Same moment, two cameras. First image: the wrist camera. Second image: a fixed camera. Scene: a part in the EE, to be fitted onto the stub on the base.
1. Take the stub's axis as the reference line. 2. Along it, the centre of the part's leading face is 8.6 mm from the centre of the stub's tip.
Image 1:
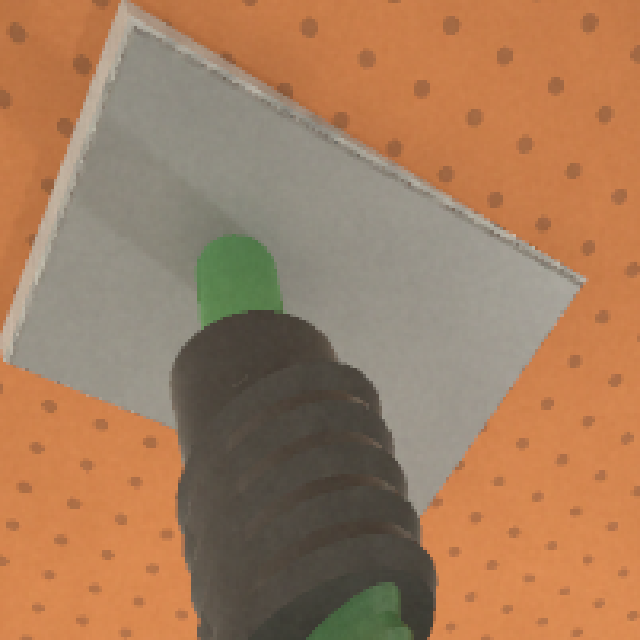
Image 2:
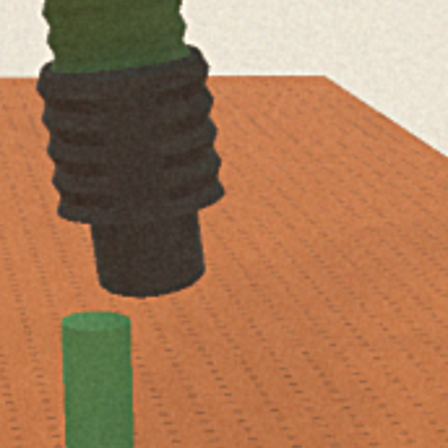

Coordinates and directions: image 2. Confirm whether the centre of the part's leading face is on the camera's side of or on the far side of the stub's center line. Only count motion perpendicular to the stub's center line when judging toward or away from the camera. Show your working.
Image 2: leading end at (152, 274), stub at (95, 320)
Image 1: leading end at (255, 382), stub at (259, 440)
Let g be the gap along the axis, d the offset away from image 2's camera, and s the offset to the right in image 2
s ≈ 13.3 mm
In image 2 it looks 10.4 mm out along the axis: 0.96 g + 0.27 d = 10.4
In image 1 it looks 0.7 mm across the axis (right is positive): -0.84 d + 0.55 s = 0.7
Solving: g = 8.6 mm, d = 7.9 mm
Answer: Far side

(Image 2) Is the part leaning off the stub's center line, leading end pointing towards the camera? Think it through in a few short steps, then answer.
If it were straight, the part would be seen about 75° from end-on
It's seen about 66° from end-on
Its rear end leans 75 - 66 = 9° towards the camera, so its leading end points away from the camera
Answer: No

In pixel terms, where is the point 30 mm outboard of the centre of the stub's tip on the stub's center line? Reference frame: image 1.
(274, 556)

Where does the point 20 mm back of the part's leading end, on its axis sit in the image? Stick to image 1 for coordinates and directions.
(279, 479)

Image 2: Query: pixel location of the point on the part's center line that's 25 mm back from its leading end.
(137, 173)

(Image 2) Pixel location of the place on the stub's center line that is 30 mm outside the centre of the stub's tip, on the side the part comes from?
(91, 191)

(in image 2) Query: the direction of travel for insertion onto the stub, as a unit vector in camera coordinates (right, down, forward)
[-0.03, 0.91, 0.41]

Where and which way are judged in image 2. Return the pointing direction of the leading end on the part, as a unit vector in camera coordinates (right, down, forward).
[0.07, 0.82, 0.56]

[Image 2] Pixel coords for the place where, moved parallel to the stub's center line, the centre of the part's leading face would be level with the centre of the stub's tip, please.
(153, 310)

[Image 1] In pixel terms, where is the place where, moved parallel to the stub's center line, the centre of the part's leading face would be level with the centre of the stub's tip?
(251, 352)
